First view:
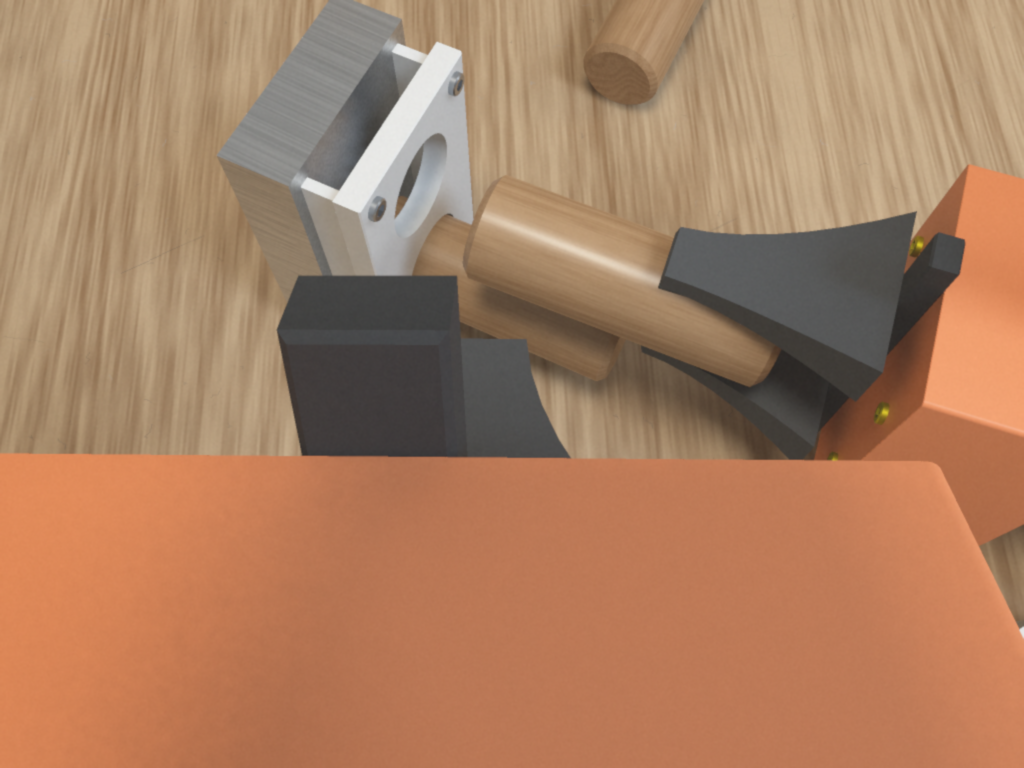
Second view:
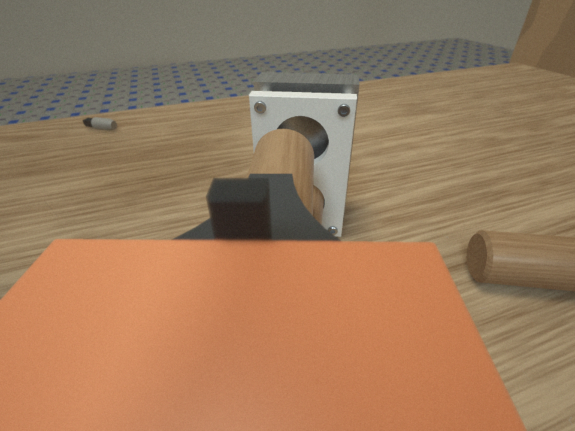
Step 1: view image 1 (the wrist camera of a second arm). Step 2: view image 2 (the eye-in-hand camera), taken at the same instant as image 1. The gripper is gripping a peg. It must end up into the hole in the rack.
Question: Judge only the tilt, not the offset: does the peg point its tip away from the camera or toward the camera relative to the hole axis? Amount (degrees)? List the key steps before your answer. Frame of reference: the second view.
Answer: If it were straight, the peg would be seen about 28° from end-on
It's seen about 31° from end-on
Its back end leans 31 - 28 = 3° away from the camera, so its tip points toward the camera
Final answer: Toward, 3°
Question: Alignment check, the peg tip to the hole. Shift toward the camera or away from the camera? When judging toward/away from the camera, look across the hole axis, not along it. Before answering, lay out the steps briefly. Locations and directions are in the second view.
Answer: The second view: tip at (284,154), hole at (301,142)
The first view: tip at (480,224), hole at (421,186)
Let g be the gap along the axis, d the offset away from the second view's camera, and s the offset to the right in the second view
s ≈ -6.1 mm
In the second view it looks 6.9 mm out along the axis: 0.43 g + 0.9 d + 0.04 s = 6.9
In the first view it looks 17.1 mm out along the axis: 0.94 g + 0.23 d + 0.23 s = 17.1
Solving: g = 20.1 mm, d = -1.7 mm
Final answer: Away
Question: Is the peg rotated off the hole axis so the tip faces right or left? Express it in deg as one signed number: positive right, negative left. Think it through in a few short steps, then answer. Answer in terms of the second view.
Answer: Tip at (284,154)
10 mm back along its center line: (282,165)
If it were straight, that would be at (281,164)
The difference has a component of 1.8 px right
At about 2.27 px/mm, that's 1.8 / 2.27 = 0.8 mm
Its back end leans asin(0.8 / 10) = 5° that way, so its tip points left
Final answer: -5
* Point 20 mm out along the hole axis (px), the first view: (490,215)
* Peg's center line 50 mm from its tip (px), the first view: (668,295)
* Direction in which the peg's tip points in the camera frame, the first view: [-0.93, -0.37, 0.09]
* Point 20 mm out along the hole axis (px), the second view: (296,161)
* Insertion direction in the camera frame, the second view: [0.14, -0.60, 0.78]
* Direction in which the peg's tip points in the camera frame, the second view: [0.08, -0.65, 0.75]
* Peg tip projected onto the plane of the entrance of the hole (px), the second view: (290,136)
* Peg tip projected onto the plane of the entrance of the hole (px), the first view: (410,195)
